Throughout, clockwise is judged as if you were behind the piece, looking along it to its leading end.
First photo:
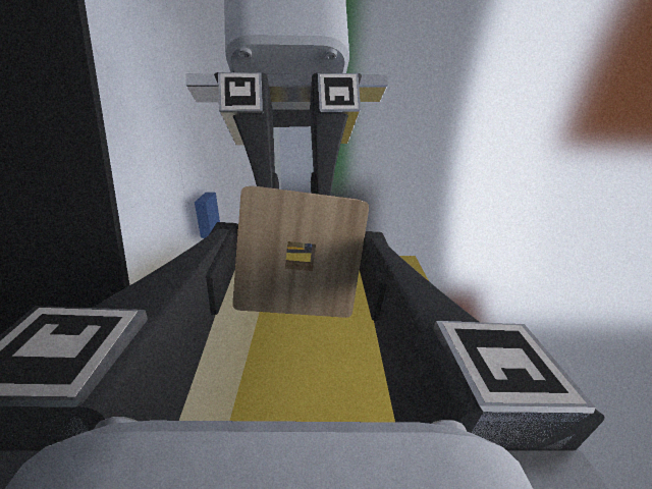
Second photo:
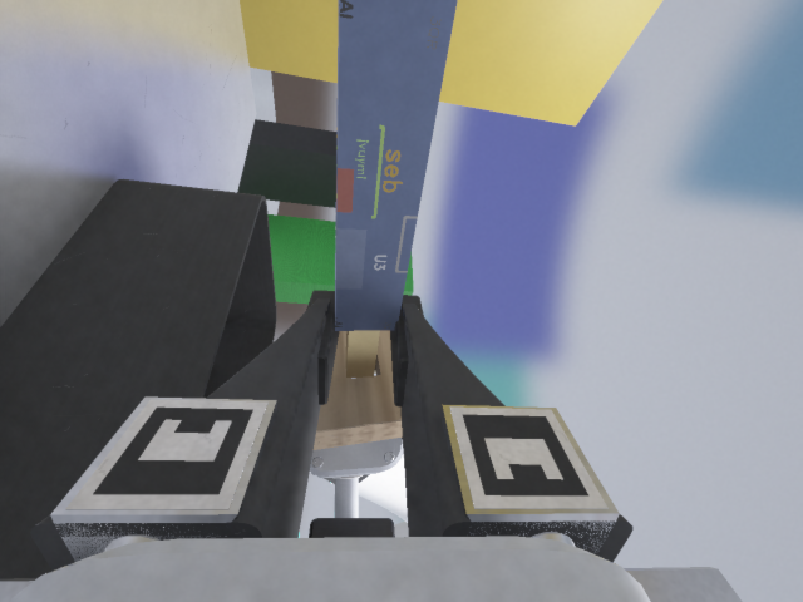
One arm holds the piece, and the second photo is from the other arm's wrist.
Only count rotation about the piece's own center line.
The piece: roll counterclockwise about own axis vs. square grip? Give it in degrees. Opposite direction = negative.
-3.3
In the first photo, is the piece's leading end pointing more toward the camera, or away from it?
away
